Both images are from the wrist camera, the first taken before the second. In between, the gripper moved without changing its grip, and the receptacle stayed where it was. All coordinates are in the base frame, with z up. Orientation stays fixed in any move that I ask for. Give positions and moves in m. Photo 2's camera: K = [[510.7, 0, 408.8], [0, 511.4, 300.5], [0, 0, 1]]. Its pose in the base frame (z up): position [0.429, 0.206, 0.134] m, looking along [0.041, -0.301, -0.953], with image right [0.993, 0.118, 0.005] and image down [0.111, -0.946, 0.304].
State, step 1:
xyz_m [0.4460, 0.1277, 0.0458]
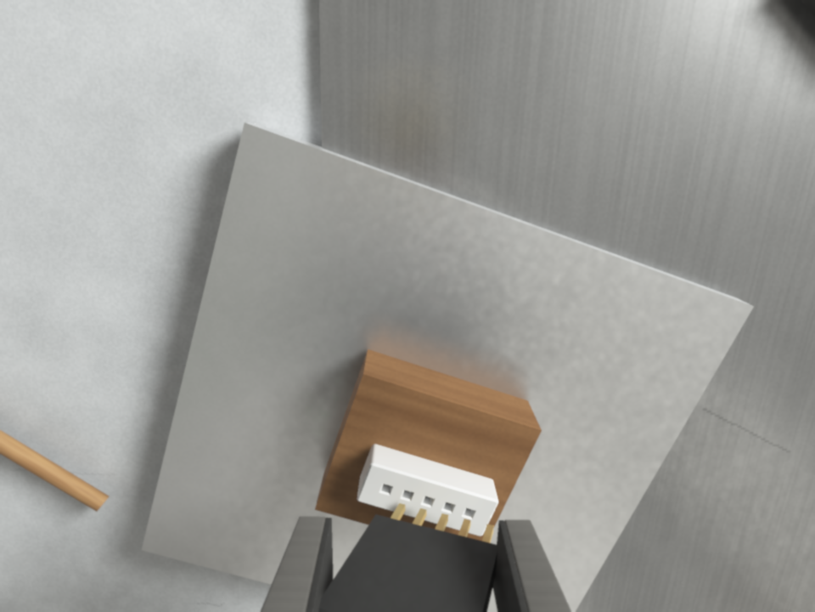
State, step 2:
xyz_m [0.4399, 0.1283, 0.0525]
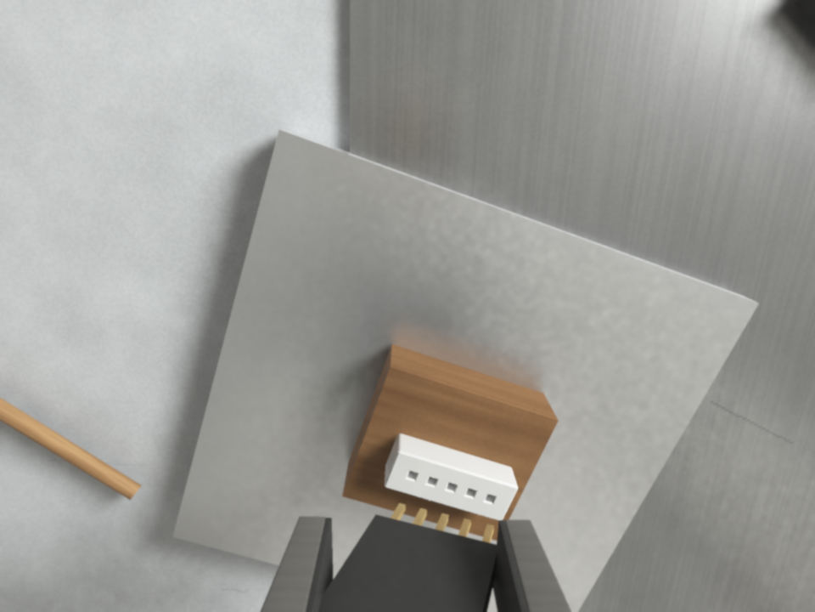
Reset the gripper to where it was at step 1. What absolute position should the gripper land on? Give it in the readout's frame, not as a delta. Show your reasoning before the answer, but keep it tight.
Now at [0.4399, 0.1283, 0.0525]
Move by [0.0061, -0.0006, -0.0067]
x: 0.4399 + 0.0061 = 0.4460
y: 0.1283 - 0.0006 = 0.1277
z: 0.0525 - 0.0067 = 0.0458
=> [0.4460, 0.1277, 0.0458]
